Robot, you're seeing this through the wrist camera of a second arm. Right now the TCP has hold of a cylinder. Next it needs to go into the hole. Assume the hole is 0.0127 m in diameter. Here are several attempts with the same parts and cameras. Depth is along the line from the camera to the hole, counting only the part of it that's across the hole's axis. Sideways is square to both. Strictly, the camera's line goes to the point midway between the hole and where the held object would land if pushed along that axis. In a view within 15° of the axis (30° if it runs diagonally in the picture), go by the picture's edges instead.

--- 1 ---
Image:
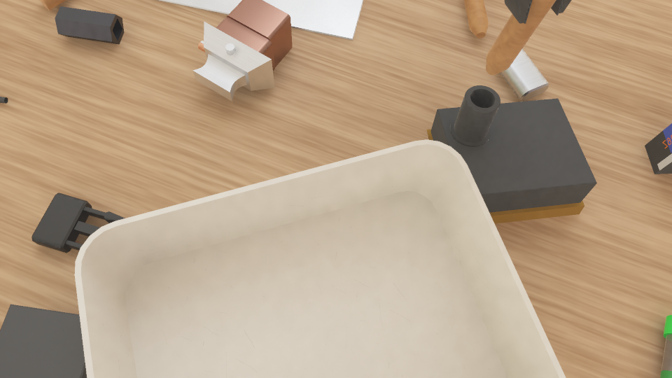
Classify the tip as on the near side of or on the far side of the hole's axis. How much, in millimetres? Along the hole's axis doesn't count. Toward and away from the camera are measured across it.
6.3 mm to the far side
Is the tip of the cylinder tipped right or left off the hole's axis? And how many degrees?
9° left
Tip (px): x=491, y=70
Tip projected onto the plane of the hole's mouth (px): x=484, y=89
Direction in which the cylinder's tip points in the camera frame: [-0.18, 0.48, 0.86]

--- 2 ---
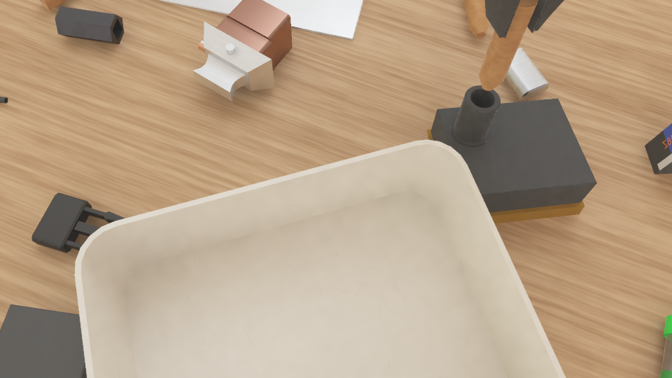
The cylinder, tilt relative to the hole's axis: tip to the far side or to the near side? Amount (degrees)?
0°
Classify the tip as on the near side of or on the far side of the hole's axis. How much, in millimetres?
0.0 mm
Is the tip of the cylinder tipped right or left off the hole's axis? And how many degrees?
0°
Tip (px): x=487, y=86
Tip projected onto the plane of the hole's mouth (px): x=482, y=98
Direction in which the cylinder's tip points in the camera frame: [-0.03, 0.52, 0.85]

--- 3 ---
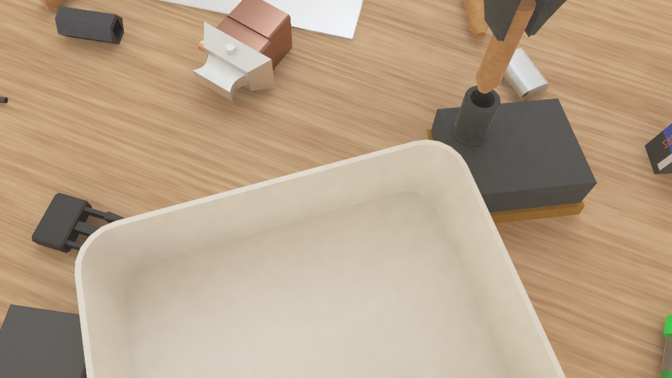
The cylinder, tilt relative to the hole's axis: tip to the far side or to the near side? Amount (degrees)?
1° to the near side
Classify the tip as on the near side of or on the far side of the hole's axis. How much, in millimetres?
2.3 mm to the far side
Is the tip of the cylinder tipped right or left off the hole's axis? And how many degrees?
2° left
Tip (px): x=483, y=89
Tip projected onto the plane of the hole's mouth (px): x=481, y=94
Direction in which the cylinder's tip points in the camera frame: [-0.06, 0.53, 0.84]

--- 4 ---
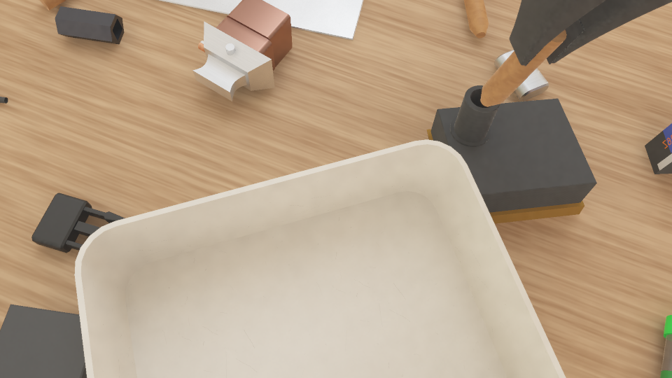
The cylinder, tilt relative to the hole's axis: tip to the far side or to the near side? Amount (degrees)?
0°
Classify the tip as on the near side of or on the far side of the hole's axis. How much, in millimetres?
6.2 mm to the near side
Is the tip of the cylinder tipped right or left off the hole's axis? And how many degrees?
15° left
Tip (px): x=485, y=101
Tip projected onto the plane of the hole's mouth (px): x=483, y=108
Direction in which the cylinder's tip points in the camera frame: [-0.26, 0.41, 0.88]

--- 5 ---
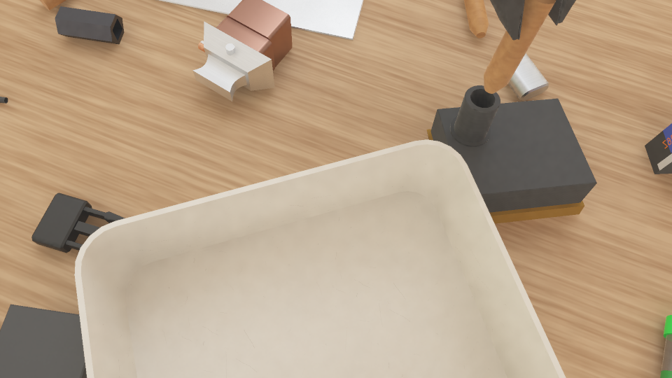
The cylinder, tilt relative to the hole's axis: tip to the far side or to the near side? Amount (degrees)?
8° to the near side
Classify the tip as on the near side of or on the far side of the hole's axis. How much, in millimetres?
2.2 mm to the near side
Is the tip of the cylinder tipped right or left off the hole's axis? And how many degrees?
5° left
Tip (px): x=489, y=89
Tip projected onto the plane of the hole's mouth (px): x=484, y=102
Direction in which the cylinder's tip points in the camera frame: [-0.17, 0.58, 0.80]

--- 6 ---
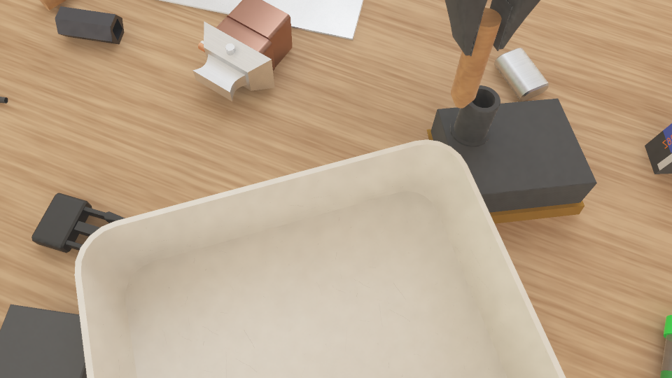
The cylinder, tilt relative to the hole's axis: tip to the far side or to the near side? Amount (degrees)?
1° to the near side
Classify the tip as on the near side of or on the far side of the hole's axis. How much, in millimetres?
8.5 mm to the near side
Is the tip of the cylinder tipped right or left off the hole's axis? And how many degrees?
2° right
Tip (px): x=460, y=103
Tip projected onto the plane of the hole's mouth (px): x=460, y=104
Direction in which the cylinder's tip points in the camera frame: [-0.01, 0.55, 0.83]

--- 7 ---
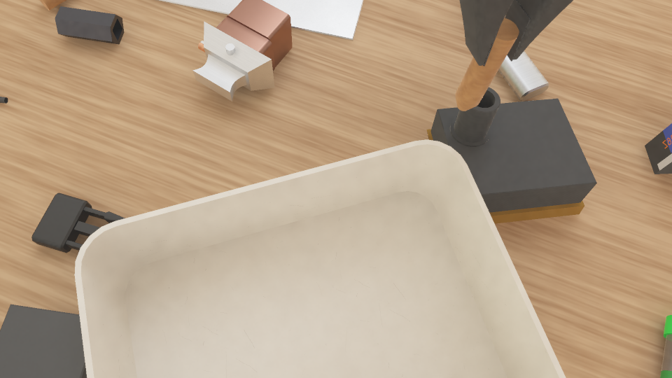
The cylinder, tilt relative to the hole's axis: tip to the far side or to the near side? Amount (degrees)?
2° to the far side
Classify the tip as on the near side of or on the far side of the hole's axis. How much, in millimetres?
11.7 mm to the near side
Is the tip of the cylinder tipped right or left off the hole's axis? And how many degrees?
6° left
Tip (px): x=462, y=106
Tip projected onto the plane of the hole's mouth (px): x=461, y=109
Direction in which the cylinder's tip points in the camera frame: [-0.10, 0.46, 0.88]

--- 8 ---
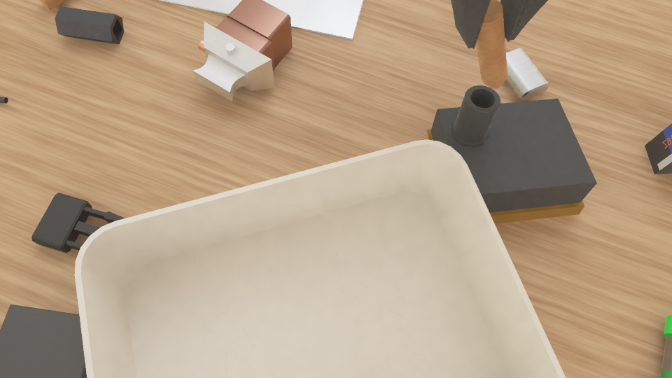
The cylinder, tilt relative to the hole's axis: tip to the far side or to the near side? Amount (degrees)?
15° to the far side
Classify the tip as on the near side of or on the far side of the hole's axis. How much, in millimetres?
2.9 mm to the far side
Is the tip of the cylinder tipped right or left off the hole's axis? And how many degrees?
16° right
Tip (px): x=495, y=84
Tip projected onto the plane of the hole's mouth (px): x=490, y=96
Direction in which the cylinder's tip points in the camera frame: [0.32, 0.40, 0.86]
